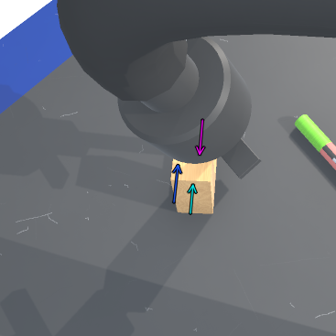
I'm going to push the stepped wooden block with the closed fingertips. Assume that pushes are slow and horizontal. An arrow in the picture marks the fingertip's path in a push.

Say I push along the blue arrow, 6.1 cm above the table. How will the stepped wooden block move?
It slides, and turns clockwise by about 30° (seen from above).
